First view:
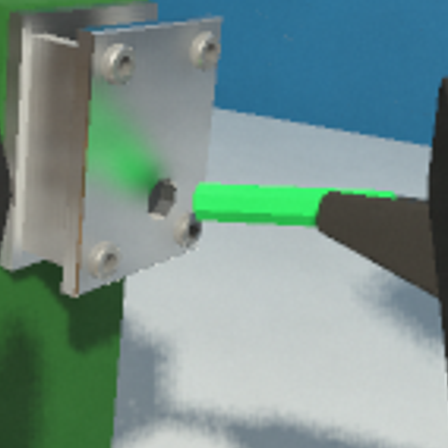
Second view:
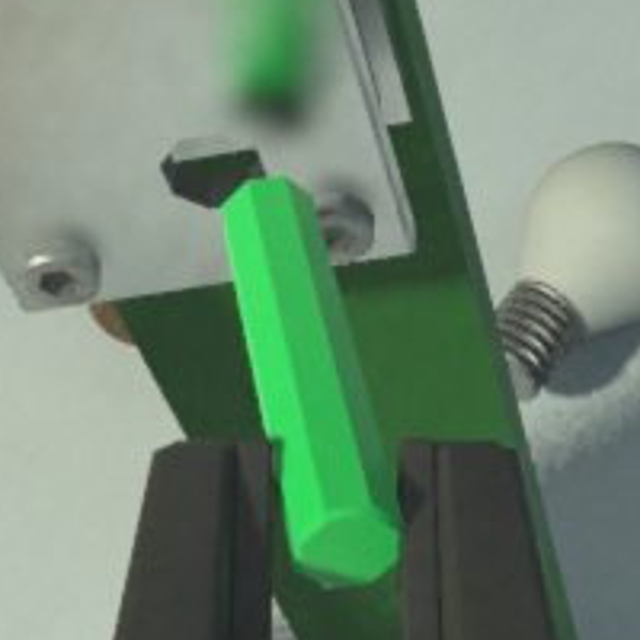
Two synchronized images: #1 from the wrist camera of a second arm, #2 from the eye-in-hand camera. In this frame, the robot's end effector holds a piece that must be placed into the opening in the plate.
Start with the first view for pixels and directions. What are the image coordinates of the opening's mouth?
(162, 199)

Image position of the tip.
(199, 201)

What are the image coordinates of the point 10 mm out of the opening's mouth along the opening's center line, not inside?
(206, 214)

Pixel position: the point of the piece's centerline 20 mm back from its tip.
(305, 206)

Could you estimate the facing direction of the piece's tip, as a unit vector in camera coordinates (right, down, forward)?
[-0.93, -0.04, 0.35]

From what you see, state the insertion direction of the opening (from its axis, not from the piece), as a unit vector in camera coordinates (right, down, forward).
[-0.83, -0.27, 0.49]

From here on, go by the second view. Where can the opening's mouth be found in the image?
(214, 172)

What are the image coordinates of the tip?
(267, 213)

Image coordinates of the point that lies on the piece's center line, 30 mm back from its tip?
(335, 490)

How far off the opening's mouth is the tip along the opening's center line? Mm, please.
5.1 mm

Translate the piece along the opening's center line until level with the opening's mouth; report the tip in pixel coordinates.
(269, 162)

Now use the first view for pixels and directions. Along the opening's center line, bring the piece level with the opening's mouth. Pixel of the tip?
(177, 194)

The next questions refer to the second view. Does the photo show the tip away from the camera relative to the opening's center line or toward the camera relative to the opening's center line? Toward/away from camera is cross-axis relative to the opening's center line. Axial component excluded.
toward

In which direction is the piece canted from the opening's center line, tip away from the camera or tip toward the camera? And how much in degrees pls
away, 14°

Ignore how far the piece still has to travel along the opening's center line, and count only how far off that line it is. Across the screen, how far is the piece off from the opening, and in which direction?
4.1 mm to the right

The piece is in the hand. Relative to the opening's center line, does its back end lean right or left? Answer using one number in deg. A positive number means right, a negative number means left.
9

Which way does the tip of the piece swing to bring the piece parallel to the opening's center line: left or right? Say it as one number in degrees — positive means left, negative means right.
-9

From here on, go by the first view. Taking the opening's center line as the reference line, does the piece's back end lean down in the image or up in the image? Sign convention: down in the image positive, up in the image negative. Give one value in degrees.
-15

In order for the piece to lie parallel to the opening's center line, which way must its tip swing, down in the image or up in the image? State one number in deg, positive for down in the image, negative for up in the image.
-15

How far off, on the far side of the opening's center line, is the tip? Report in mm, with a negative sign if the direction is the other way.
4.0

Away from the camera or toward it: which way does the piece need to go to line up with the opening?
toward
